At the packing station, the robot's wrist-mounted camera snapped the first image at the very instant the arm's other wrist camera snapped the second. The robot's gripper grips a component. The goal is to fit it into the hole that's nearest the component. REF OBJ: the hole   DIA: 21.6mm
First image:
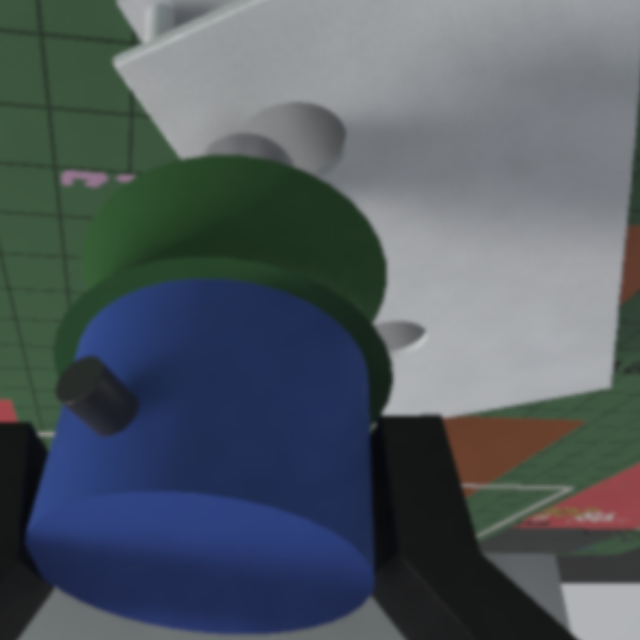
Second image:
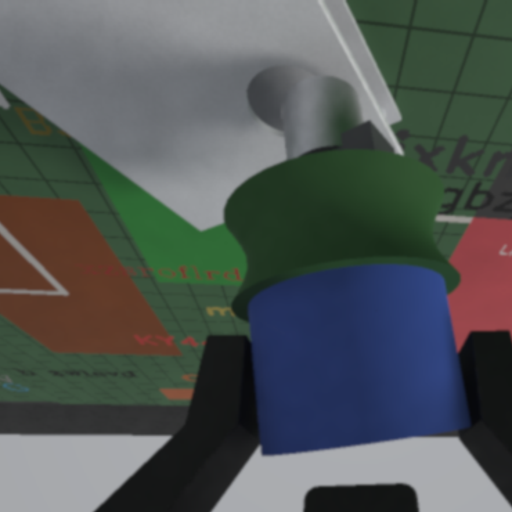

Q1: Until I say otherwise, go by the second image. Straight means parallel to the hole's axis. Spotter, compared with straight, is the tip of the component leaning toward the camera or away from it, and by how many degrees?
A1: Toward the camera, 10°

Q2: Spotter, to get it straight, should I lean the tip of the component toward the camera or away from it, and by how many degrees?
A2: Away from the camera, 10°

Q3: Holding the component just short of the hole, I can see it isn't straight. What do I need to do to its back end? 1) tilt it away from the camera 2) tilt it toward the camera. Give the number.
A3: 2

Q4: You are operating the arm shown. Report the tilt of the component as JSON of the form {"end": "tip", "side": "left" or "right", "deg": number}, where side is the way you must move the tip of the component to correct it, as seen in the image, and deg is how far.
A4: {"end": "tip", "side": "right", "deg": 9}

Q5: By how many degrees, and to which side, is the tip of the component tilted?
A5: 9° to the left

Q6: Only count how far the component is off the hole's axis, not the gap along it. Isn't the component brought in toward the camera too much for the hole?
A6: Yes

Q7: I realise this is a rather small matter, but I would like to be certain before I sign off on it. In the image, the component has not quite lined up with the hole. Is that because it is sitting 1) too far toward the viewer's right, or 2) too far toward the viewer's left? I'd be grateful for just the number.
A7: 1

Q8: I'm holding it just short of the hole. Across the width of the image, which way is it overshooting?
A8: To the right.

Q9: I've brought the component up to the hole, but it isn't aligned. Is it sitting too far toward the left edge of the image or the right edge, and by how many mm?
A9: The right edge, 8 mm
